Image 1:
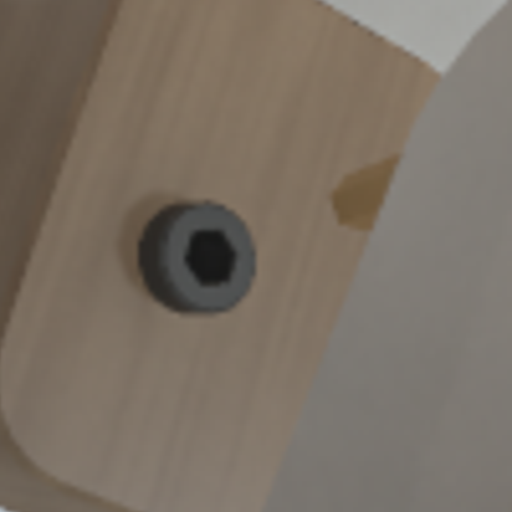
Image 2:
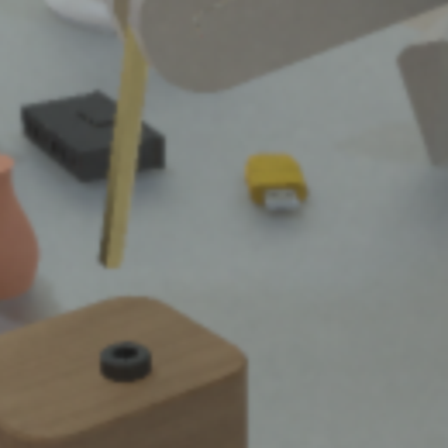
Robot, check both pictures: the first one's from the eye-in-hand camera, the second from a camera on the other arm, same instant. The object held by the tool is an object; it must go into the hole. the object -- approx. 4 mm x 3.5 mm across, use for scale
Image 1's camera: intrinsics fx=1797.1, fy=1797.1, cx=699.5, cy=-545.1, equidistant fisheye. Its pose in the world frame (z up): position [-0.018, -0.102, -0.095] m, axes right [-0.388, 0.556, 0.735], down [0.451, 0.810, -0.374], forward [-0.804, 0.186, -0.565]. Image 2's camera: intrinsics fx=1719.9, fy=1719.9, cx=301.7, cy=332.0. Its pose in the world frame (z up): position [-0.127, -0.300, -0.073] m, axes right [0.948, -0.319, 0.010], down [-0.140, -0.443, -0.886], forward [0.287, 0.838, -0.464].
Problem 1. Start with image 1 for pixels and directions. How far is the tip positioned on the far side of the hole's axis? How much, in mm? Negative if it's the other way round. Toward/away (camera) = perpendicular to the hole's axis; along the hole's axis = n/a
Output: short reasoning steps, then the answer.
Image 1: tip at (355, 203), hole at (211, 257)
Image 2: tip at (110, 263), hole at (125, 352)
Let g be the gap along the axis, d the offset away from image 1's camera, and s the offset downward in image 1
s ≈ -2.7 mm
In image 1 it looks 9.8 mm out along the axis: 0.54 g + 0.84 d + 0.02 s = 9.8
In image 2 it looks 14.4 mm out along the axis: 0.88 g + 0.23 d + 0.42 s = 14.4
Solving: g = 17.5 mm, d = 0.5 mm
Final answer: 0.5
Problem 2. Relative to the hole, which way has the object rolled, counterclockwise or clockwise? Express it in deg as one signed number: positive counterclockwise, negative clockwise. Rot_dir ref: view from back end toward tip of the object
-24
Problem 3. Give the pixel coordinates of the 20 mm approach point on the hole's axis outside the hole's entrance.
(379, 242)
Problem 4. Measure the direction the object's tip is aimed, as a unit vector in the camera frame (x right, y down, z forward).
[-0.56, 0.48, 0.67]
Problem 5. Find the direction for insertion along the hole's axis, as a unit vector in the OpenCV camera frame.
[-0.74, 0.37, 0.56]
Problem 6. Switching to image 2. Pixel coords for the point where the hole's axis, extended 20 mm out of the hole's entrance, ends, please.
(120, 242)
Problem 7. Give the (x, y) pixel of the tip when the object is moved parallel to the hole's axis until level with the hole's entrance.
(114, 359)
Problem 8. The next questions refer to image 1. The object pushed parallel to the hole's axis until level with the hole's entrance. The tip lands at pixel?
(211, 220)
